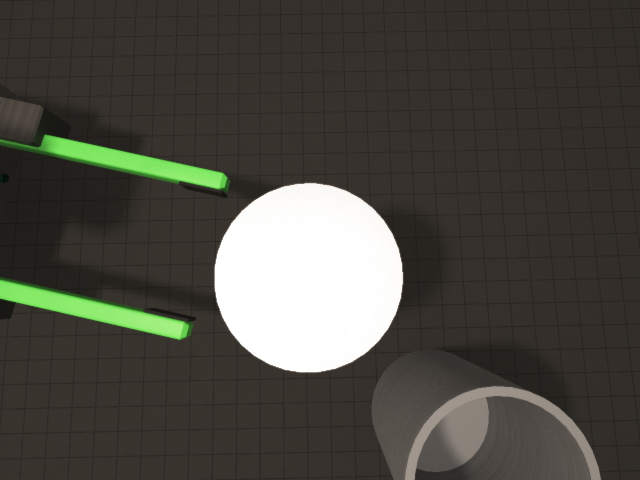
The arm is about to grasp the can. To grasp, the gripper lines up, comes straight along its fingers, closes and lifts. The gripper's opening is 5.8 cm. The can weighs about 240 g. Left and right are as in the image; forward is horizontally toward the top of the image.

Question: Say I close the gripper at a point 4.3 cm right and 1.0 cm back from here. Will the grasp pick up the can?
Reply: Yes
